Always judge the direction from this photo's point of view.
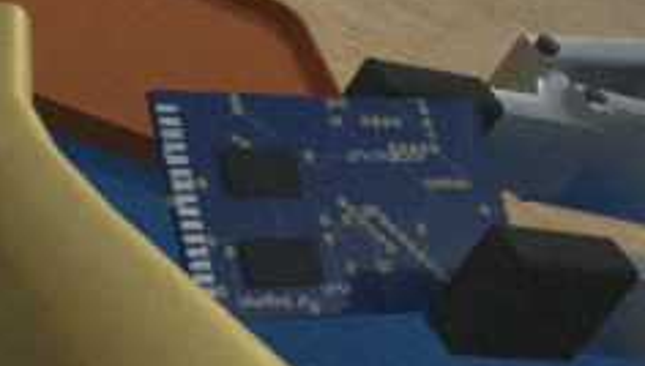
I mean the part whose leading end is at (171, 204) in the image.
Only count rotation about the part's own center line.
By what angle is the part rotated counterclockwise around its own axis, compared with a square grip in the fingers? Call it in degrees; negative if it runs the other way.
-28

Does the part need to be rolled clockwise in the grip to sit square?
No
